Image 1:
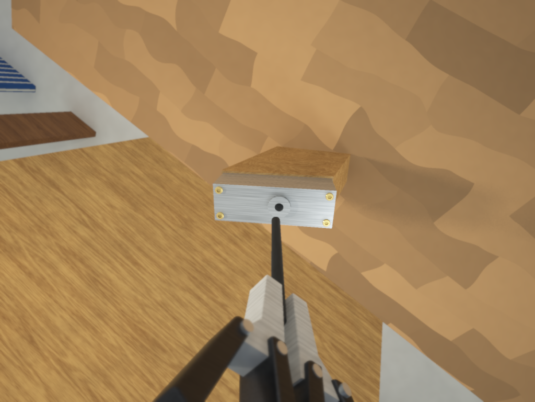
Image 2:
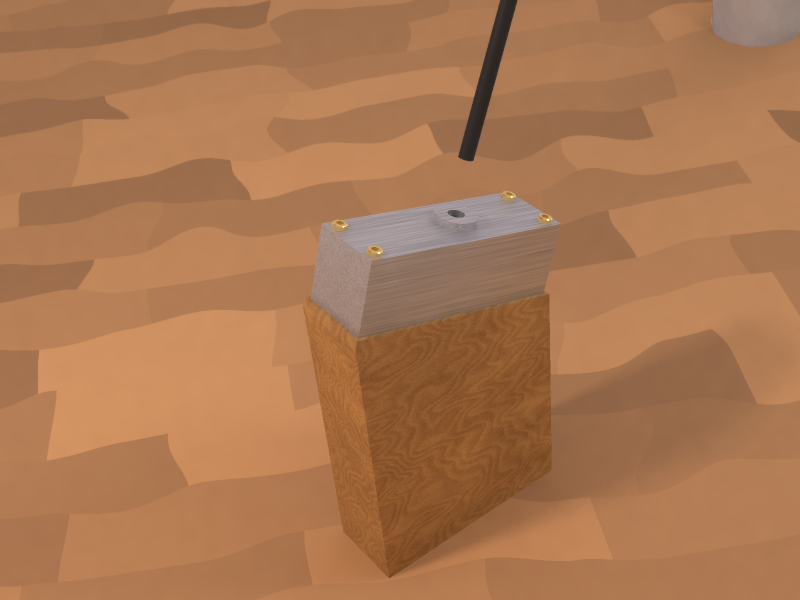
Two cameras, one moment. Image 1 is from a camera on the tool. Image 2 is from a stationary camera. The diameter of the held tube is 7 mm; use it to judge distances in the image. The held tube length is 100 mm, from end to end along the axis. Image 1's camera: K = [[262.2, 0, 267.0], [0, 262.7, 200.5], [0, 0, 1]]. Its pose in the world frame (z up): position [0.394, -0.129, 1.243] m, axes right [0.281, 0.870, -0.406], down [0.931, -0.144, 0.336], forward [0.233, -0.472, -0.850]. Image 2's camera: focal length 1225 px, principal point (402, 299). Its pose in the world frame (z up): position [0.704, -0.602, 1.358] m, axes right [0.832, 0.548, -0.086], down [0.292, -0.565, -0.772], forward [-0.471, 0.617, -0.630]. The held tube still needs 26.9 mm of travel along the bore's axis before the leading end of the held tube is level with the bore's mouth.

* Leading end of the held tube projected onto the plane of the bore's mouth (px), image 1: (278, 207)

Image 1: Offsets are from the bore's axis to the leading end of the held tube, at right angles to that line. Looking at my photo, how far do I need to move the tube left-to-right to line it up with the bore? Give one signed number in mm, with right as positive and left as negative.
+0.9 mm

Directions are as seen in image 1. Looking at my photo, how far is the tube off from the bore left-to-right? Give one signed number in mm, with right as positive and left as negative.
-0.9 mm
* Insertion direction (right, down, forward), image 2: [-0.16, 0.87, 0.47]
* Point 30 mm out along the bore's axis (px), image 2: (469, 151)
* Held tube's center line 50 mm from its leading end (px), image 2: (496, 46)

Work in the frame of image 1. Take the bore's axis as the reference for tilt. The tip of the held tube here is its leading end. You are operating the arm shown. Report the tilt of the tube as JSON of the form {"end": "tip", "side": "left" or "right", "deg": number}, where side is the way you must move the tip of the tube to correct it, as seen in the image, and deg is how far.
{"end": "tip", "side": "right", "deg": 5}
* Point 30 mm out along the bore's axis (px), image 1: (276, 222)
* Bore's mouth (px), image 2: (456, 213)
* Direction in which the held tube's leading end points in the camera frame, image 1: [0.02, -0.38, 0.93]
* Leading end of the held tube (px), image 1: (275, 220)
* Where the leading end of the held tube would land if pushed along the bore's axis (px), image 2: (454, 213)
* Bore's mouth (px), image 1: (279, 207)
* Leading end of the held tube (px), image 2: (465, 158)
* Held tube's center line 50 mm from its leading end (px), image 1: (276, 256)

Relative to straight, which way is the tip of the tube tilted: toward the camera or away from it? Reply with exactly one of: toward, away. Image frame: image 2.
toward

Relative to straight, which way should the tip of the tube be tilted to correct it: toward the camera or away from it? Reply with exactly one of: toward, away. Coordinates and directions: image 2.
away
